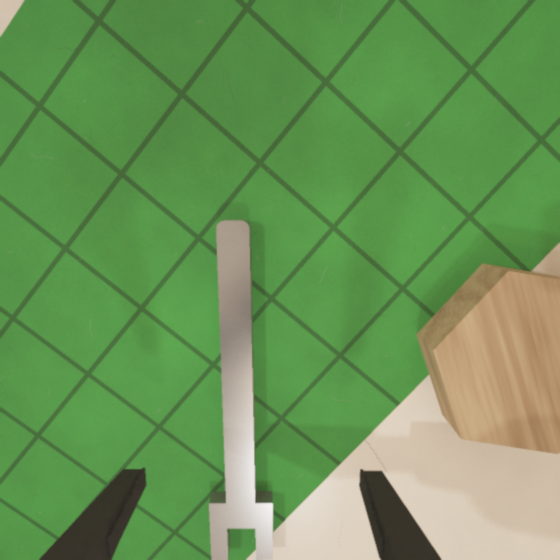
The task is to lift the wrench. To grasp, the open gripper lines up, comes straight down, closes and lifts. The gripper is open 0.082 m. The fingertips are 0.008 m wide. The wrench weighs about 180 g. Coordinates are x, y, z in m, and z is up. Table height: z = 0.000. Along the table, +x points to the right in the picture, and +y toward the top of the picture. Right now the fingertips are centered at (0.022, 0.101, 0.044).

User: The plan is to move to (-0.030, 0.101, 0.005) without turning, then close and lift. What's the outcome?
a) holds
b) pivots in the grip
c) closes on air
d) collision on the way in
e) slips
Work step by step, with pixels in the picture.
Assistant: Open fingertips: (66, 422) and (236, 423)
Their height above the table: 0.005 m
Way in: a finger hits the wrench at (235, 419).
Answer: d

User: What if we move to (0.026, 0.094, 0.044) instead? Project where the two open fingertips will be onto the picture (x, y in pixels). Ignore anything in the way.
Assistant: (159, 492) and (370, 493)

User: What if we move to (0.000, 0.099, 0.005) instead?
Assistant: (128, 425) and (297, 426)

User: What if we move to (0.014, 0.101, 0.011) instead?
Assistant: (153, 428) and (329, 429)
